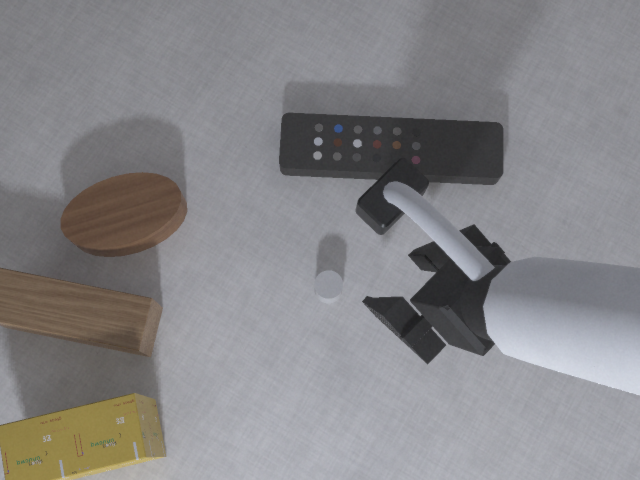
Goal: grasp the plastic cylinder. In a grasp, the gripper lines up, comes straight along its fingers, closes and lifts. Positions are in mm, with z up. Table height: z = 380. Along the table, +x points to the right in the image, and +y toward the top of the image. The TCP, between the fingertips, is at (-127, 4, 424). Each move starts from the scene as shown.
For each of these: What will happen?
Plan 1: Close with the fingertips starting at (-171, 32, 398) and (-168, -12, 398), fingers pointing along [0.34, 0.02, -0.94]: It's held firmly, and lifts cleanly.
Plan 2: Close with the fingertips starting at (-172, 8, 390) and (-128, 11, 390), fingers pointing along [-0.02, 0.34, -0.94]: A finger hits the plastic cylinder on the way in.
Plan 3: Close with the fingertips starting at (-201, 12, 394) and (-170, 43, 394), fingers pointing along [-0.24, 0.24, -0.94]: A finger catches its edge, and pushes it aside.
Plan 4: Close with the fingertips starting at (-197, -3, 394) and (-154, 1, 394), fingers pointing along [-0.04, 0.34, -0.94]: It's held firmly, and lifts cleanly.
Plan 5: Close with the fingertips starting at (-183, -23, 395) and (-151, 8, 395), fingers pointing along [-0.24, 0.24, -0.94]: A finger catches its edge, and pushes it aside.
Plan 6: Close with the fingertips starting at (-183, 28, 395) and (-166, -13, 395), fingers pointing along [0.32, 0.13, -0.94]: It's held firmly, and lifts cleanly.
